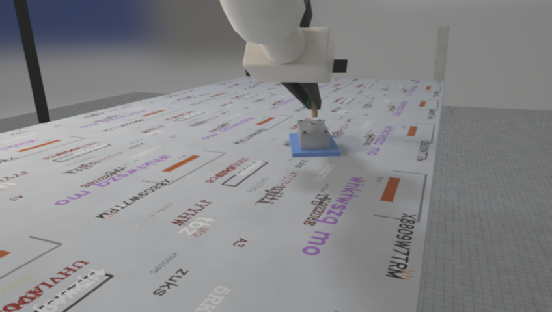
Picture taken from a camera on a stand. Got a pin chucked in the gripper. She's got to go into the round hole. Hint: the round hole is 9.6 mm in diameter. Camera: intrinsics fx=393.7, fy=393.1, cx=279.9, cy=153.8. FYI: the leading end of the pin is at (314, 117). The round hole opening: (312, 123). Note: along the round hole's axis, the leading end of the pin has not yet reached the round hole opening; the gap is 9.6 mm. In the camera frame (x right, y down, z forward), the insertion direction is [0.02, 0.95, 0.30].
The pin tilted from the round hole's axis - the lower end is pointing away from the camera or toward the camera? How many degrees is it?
Hard to tell from this view: probably between 25° toward and 16° away. I'd look again from closer, or from another side.
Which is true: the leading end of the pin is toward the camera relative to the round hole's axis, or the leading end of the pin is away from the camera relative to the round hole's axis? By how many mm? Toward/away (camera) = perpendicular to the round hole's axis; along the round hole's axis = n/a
Hard to tell from this view: probably between 14 mm toward and 15 mm away. I'd look again from closer, or from another side.
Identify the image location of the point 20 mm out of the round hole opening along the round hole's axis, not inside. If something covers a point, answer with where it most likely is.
(312, 110)
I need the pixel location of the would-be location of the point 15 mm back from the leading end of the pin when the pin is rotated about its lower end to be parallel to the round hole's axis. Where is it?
(314, 107)
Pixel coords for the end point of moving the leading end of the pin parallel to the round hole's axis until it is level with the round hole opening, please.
(314, 123)
